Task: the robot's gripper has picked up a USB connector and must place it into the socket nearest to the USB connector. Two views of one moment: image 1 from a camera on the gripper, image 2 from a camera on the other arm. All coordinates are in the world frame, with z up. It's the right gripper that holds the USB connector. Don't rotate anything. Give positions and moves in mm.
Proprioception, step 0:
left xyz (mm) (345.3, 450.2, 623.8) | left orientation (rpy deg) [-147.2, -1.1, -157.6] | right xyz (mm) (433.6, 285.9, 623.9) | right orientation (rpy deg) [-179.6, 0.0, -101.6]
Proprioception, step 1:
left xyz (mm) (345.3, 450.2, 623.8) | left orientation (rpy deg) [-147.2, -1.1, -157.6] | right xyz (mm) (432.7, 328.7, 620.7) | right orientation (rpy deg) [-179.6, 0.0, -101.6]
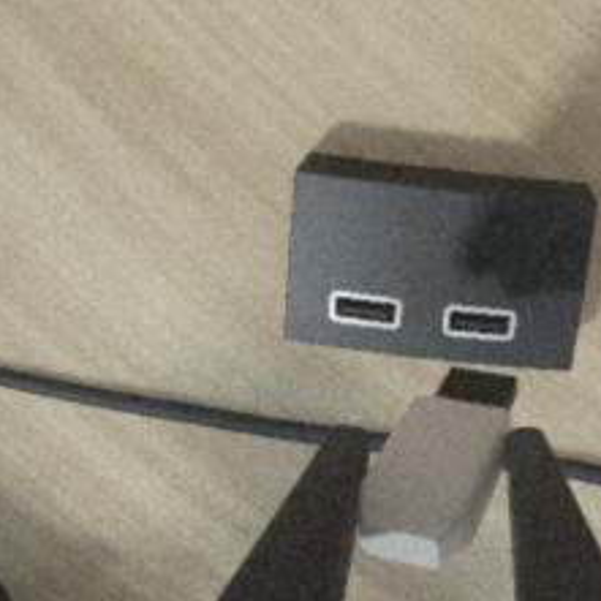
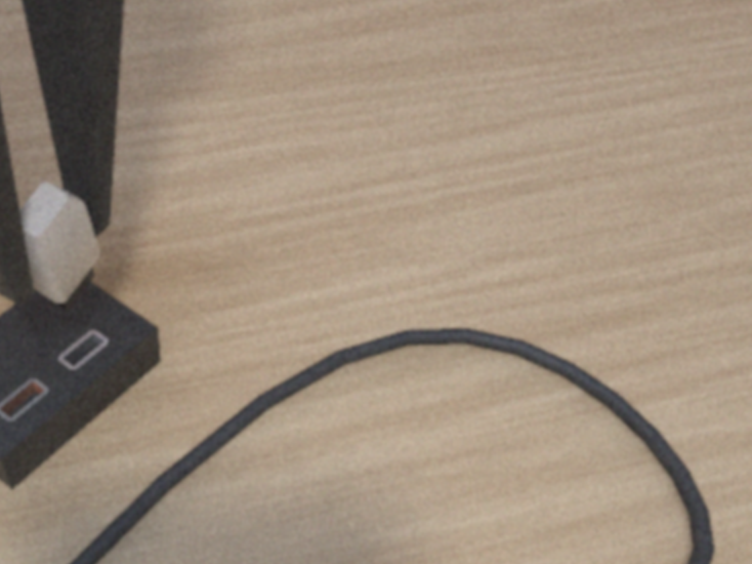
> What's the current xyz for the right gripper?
(432.7, 328.7, 620.7)
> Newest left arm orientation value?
[-147.2, -1.1, -157.6]
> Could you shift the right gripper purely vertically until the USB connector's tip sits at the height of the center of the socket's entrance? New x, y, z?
(432.7, 328.7, 596.9)
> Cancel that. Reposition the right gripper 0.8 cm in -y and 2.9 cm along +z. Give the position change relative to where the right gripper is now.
(0.0, -8.0, 29.0)
